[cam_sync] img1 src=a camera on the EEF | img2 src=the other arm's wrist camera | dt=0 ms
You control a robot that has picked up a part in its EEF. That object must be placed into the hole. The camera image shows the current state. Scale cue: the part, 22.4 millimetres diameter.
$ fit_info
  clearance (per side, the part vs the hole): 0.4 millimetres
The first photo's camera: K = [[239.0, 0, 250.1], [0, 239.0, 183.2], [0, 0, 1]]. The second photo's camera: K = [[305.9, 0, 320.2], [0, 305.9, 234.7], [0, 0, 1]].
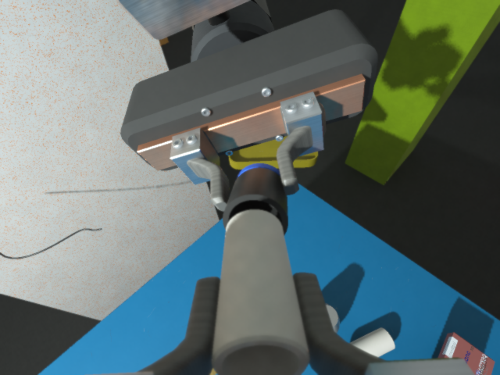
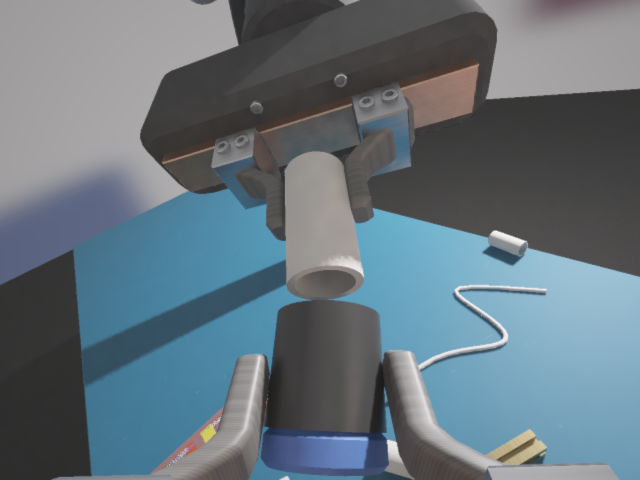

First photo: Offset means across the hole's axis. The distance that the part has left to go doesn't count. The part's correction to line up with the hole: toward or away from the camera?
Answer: Away

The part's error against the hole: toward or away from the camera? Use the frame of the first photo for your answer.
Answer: Toward

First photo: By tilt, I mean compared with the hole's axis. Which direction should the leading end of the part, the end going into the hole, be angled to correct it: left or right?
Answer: right
